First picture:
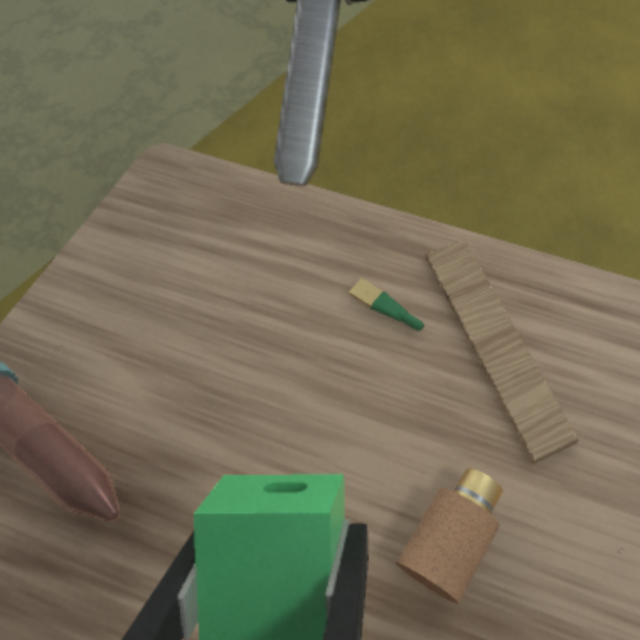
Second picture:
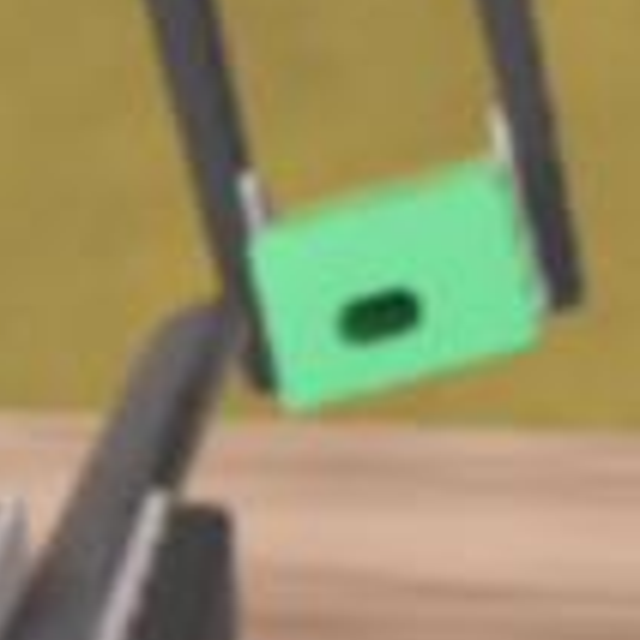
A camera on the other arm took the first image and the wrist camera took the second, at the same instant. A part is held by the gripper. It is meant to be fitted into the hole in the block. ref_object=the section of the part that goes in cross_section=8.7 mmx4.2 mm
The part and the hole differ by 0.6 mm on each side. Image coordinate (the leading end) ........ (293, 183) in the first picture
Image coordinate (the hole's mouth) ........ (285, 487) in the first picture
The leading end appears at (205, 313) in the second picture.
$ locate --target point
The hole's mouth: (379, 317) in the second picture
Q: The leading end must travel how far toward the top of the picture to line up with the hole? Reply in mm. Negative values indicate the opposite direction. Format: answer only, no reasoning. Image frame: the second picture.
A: -9.5

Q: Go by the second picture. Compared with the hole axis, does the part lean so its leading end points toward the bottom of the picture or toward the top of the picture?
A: Up

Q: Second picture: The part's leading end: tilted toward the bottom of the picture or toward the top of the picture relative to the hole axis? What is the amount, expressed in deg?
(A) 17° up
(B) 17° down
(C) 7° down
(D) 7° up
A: A

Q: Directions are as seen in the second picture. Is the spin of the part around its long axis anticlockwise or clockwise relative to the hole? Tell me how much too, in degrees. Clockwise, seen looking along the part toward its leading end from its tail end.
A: Anticlockwise, 5°

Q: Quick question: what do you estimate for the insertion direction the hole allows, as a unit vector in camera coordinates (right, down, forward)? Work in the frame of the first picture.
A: [-0.01, 0.99, 0.13]

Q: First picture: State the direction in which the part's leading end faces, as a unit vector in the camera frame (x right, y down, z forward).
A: [-0.10, 0.98, -0.15]

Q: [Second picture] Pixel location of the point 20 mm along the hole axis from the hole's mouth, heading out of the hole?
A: (362, 343)

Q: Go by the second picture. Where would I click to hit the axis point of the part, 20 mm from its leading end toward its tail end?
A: (157, 423)

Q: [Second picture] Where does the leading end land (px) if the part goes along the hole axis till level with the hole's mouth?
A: (302, 231)

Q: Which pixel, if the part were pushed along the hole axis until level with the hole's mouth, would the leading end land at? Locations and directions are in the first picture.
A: (300, 510)
